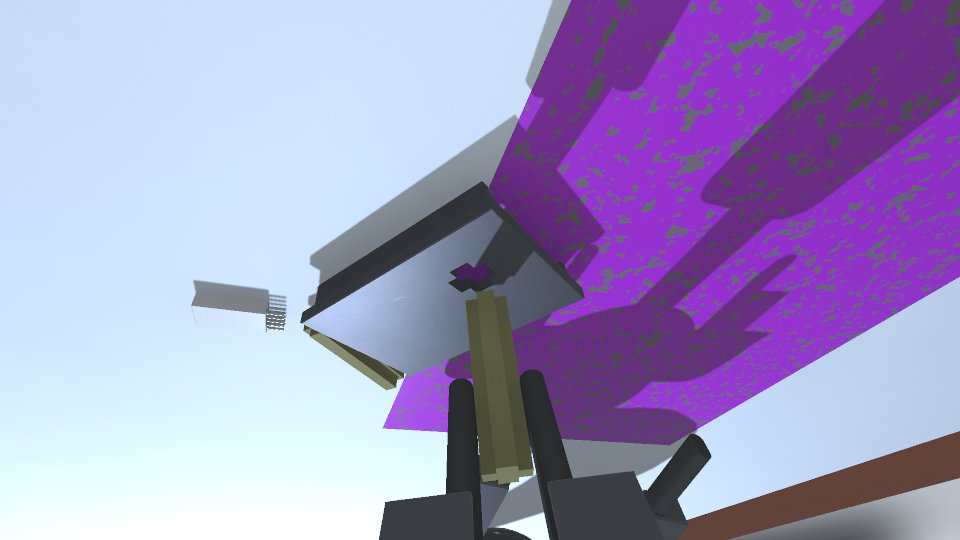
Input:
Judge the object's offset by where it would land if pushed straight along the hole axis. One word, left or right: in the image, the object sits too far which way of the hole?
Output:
right

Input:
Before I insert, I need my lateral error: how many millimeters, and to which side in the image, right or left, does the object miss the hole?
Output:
4 mm, right

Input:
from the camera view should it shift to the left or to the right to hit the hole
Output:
to the left

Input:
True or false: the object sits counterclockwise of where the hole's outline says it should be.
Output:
False.

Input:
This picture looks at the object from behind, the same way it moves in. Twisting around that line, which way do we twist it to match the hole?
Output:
Counterclockwise.

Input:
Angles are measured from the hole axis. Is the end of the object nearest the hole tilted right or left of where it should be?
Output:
left

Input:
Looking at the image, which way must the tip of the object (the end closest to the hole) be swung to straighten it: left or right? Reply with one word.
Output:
right

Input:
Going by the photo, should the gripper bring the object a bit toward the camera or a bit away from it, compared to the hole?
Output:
A bit toward the camera, 5 mm.
